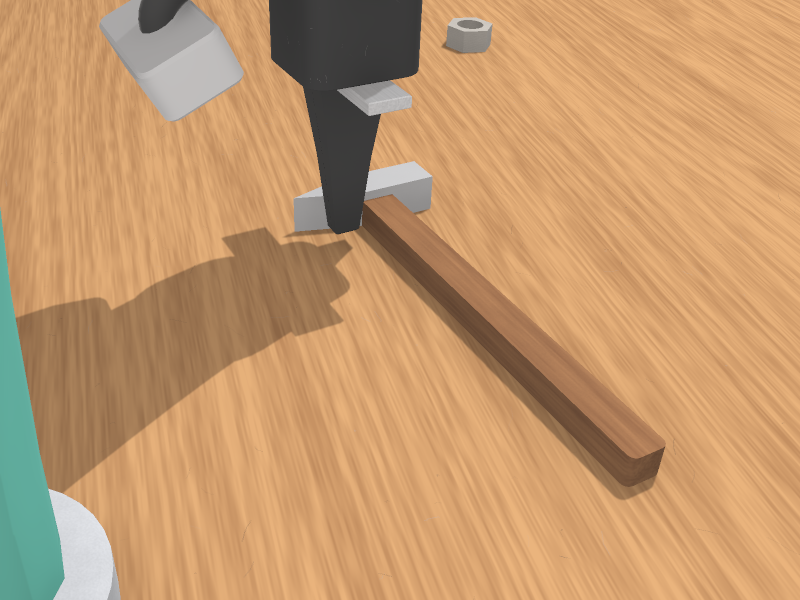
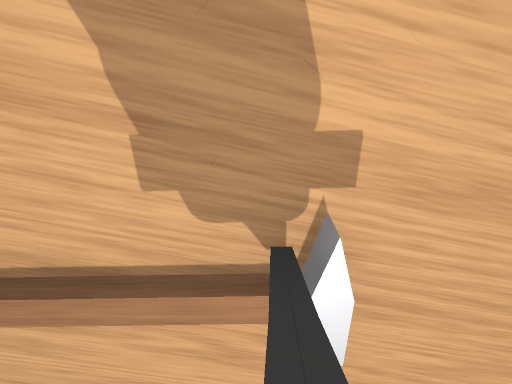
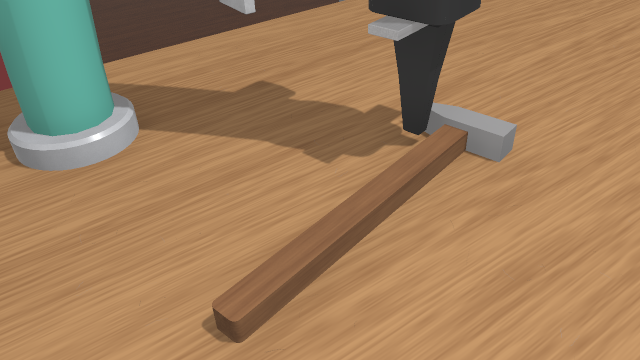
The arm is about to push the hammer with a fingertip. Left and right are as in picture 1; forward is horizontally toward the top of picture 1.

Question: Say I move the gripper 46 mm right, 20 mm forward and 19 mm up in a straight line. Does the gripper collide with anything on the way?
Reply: Yes
